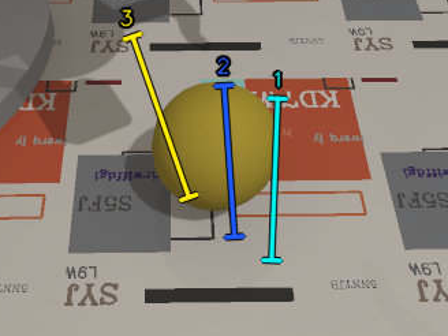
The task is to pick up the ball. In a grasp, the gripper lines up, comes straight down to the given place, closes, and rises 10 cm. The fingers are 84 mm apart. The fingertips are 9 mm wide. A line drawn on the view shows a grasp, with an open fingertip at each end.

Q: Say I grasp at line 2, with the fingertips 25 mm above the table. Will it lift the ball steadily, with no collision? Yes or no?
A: Yes
